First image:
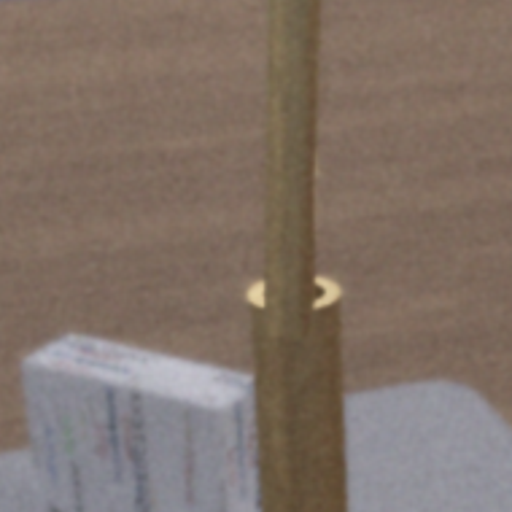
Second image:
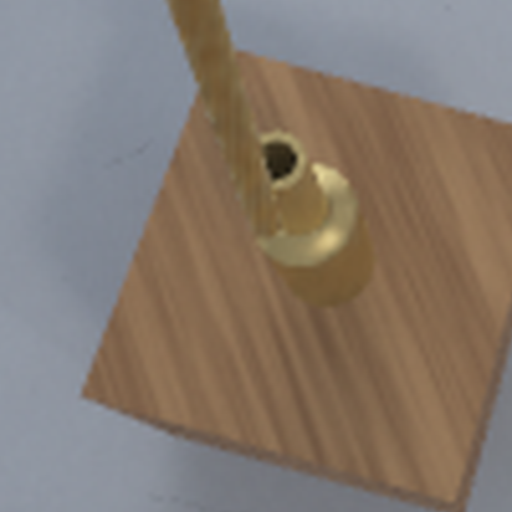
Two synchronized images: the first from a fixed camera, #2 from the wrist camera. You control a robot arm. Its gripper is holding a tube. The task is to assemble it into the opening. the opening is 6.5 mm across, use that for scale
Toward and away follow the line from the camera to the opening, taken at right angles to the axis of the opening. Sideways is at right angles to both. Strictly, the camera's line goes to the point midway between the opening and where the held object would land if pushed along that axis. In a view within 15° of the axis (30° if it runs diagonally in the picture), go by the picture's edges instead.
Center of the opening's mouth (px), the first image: (294, 292)
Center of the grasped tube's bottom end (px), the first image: (288, 328)
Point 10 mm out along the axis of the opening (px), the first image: (289, 199)
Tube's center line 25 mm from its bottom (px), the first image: (292, 77)
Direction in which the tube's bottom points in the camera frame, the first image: [-0.06, 0.90, 0.44]
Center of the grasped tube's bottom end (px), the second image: (265, 223)
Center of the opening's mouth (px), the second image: (275, 160)
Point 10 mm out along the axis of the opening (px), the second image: (266, 142)
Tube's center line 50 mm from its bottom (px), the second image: (231, 116)
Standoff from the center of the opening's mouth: 0.3 mm
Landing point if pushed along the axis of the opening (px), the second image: (266, 223)
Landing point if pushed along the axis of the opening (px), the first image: (288, 331)
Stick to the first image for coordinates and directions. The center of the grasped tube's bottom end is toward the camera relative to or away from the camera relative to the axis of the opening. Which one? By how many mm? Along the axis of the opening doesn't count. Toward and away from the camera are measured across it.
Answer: Toward, 10.0 mm
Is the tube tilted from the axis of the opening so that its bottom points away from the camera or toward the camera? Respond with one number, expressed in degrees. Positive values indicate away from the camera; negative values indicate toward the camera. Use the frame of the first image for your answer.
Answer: -2
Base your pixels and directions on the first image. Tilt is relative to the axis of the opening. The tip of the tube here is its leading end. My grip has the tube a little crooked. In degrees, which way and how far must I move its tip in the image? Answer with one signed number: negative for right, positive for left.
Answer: -4°
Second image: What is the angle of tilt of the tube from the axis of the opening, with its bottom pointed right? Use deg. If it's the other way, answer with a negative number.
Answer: -4
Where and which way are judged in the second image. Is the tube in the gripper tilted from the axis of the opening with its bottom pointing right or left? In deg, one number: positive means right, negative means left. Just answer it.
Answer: -4
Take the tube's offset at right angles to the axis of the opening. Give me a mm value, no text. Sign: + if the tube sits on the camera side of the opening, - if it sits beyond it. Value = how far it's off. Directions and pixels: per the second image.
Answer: 8.0
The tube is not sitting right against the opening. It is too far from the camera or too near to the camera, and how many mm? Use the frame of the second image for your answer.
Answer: Too near to the camera, by 8.0 mm.
